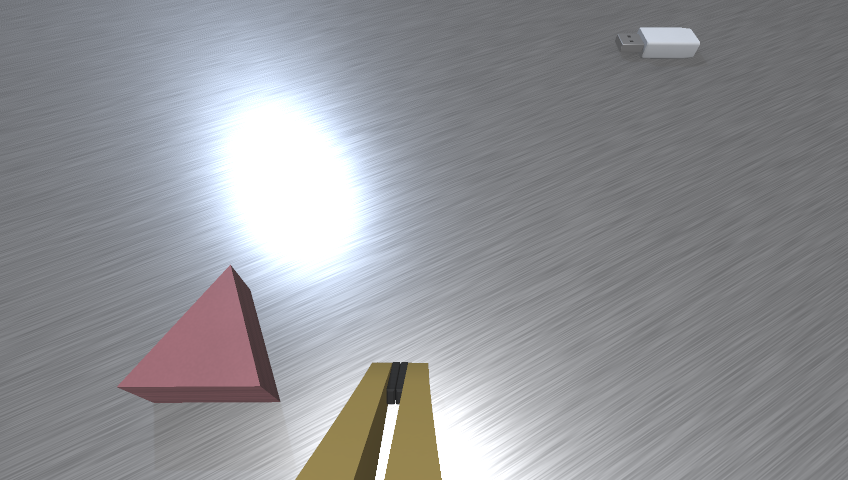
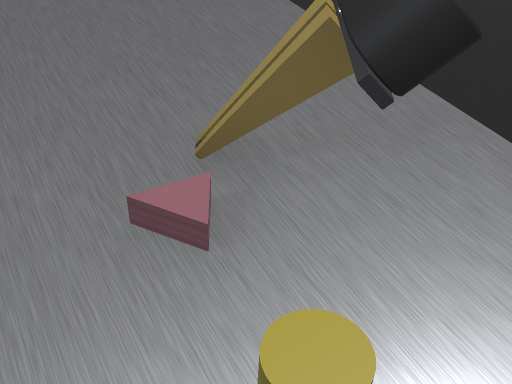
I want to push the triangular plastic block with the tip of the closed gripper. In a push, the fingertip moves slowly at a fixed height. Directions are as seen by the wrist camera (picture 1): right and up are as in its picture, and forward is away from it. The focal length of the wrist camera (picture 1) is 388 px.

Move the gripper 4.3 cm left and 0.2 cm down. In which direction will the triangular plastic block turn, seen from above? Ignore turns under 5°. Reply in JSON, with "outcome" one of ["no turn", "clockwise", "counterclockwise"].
{"outcome": "clockwise"}

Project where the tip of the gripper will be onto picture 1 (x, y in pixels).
(254, 373)

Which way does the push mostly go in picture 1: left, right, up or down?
left

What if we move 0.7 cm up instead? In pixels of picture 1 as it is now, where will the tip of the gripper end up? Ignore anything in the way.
(400, 343)

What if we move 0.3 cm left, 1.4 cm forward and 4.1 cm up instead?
(395, 229)
